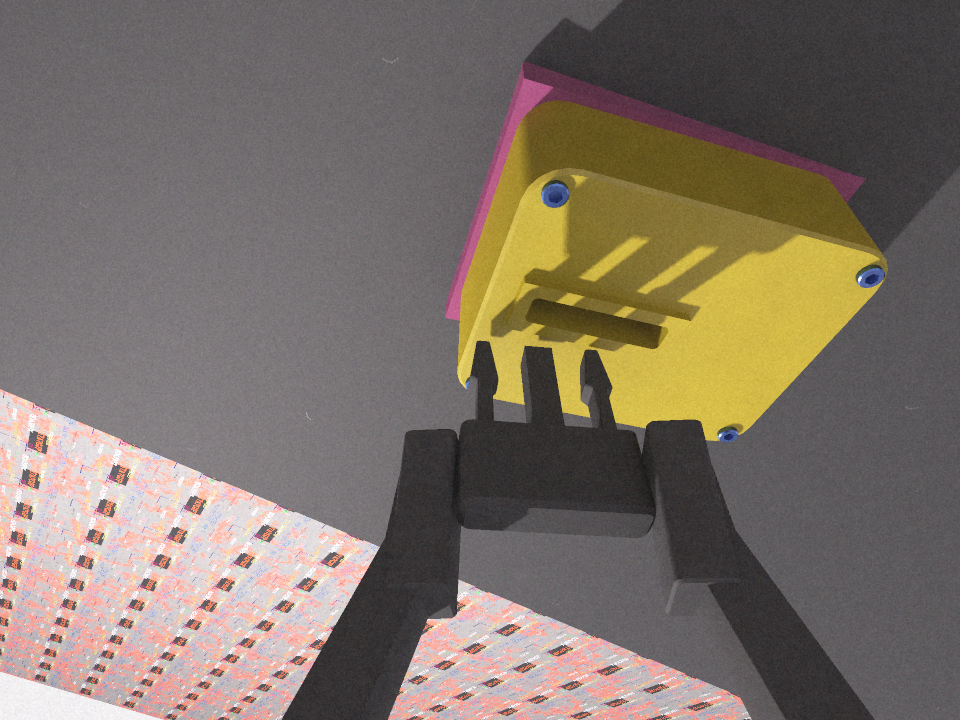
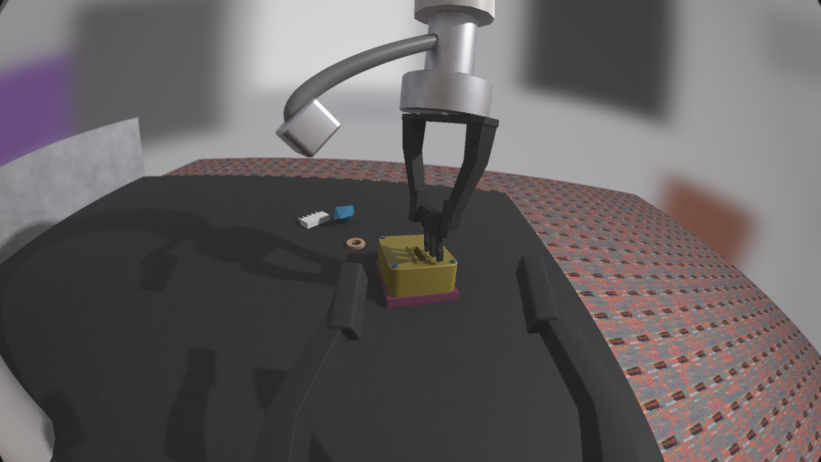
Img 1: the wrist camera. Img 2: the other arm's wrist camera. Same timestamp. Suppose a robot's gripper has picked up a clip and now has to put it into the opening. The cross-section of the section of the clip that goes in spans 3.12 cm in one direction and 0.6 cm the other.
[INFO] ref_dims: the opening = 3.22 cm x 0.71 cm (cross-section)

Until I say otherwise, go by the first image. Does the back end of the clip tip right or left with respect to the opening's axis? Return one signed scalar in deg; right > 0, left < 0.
+3
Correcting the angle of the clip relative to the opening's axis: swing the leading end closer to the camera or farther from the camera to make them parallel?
Closer
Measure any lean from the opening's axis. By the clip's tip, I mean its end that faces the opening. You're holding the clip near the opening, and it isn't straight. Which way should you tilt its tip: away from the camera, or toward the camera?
toward
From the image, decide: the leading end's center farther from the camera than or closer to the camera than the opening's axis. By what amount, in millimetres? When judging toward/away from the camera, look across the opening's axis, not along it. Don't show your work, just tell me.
Farther, 6.1 mm
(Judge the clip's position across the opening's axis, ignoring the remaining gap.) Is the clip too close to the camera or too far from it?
Too far
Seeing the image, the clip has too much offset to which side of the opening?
The left
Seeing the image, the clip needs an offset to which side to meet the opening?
The right
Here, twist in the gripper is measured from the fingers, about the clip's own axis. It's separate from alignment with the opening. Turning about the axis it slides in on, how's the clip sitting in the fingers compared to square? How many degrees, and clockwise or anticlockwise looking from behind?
12 degrees clockwise
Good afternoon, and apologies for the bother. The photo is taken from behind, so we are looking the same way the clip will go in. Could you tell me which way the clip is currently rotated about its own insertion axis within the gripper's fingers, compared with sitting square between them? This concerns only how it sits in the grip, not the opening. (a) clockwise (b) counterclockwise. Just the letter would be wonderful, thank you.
a
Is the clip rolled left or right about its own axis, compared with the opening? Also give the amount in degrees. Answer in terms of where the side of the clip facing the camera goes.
Left, 9°
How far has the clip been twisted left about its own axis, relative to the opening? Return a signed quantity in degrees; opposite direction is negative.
+9
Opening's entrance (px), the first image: (597,324)
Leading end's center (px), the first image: (535,355)
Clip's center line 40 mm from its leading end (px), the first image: (554,495)
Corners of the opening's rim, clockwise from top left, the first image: (534,297), (671,328), (656,350), (523,320)
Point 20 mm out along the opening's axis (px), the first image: (609,392)
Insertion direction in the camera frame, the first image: [0.01, -0.71, 0.70]
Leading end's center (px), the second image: (433,255)
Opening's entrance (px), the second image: (418,253)
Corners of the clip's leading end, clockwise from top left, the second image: (424,250), (429,249), (443,260), (437,262)
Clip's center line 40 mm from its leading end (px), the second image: (432,215)
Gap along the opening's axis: 1.2 mm
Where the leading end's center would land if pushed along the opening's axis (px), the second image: (433,256)
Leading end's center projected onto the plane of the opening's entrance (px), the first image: (535,351)
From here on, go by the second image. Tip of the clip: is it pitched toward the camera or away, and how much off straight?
Away, 2°
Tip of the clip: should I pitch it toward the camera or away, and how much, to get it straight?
Toward, 2°
